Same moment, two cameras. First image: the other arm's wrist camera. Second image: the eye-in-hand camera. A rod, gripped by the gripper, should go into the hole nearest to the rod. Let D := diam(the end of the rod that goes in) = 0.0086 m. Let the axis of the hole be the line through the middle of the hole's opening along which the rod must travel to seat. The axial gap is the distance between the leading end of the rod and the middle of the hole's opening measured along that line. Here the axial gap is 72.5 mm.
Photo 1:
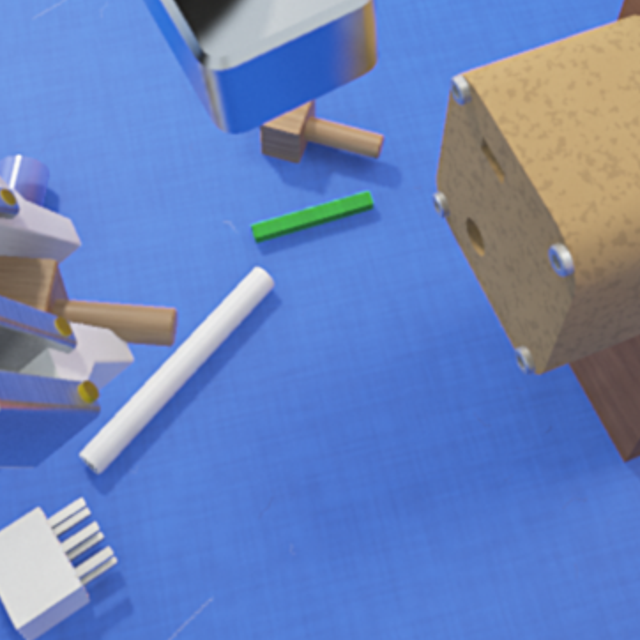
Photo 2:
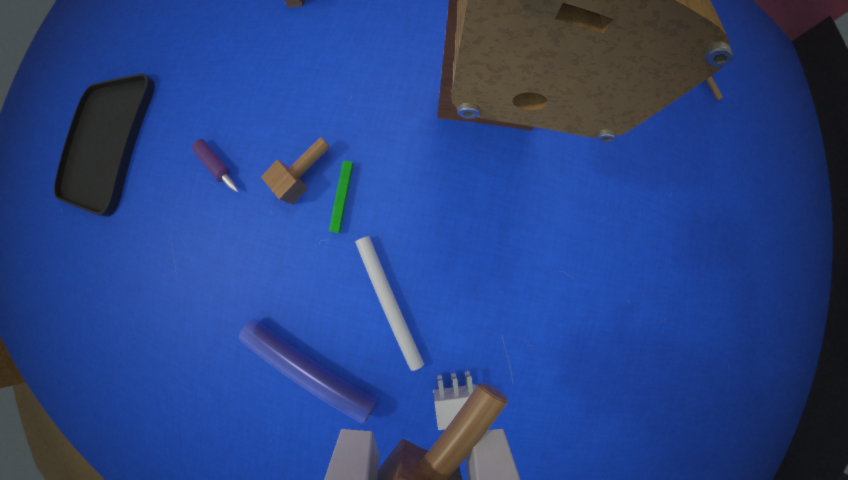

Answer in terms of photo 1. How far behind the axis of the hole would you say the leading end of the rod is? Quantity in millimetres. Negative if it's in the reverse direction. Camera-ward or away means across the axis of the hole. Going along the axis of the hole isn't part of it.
+0.7
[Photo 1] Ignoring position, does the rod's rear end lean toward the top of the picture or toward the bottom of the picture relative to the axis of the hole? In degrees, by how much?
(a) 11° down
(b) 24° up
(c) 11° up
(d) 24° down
b
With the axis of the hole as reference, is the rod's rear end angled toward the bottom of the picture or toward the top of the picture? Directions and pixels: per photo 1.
up
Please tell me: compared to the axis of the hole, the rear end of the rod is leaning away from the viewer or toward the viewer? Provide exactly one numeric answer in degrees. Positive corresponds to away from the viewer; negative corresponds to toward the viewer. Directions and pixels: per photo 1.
+10
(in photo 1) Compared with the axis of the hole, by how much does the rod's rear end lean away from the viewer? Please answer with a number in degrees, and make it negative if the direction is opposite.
+10
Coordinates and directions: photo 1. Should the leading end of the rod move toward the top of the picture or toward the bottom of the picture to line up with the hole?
down
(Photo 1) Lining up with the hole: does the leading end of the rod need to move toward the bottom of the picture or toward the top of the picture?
down
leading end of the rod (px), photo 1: (175, 327)
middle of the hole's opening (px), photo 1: (475, 236)
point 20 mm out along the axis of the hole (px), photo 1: (397, 265)
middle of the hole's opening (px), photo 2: (530, 101)
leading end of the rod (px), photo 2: (494, 391)
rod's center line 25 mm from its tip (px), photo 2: (437, 466)
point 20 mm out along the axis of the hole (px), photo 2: (530, 173)
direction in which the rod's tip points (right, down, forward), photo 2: [0.53, -0.84, 0.10]
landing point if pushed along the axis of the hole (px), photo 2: (516, 97)
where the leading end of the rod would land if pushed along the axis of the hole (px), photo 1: (467, 220)
